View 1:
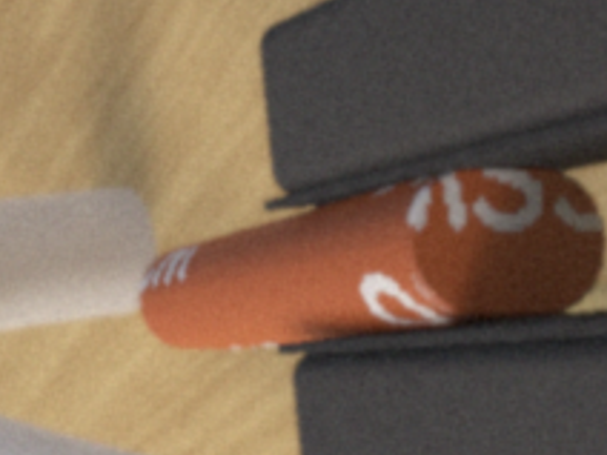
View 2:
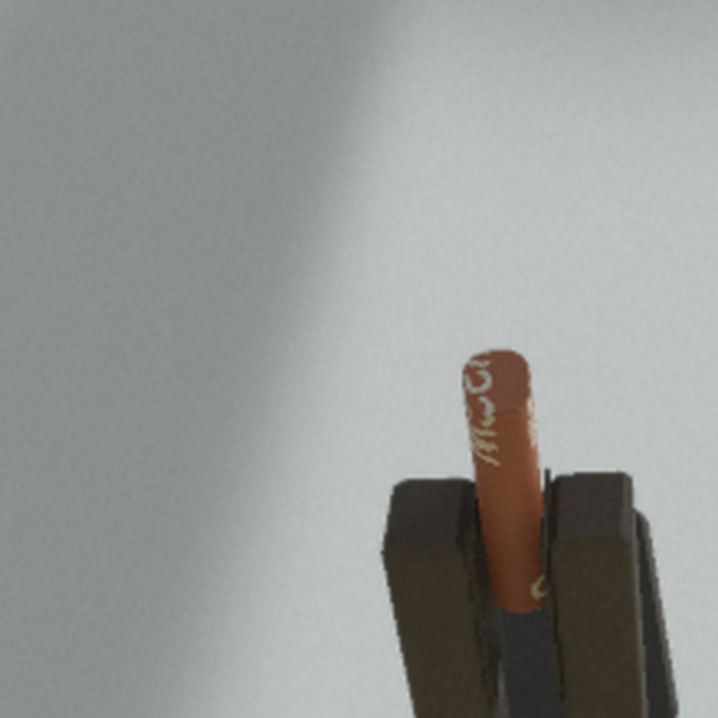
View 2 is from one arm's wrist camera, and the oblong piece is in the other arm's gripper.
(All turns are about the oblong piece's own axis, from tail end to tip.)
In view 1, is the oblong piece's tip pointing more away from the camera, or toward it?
away
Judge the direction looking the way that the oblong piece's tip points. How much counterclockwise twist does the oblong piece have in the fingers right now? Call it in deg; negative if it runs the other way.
-5
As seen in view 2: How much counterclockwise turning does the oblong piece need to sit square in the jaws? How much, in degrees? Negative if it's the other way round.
-5
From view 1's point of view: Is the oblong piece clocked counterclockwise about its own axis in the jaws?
no
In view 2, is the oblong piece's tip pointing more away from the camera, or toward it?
toward
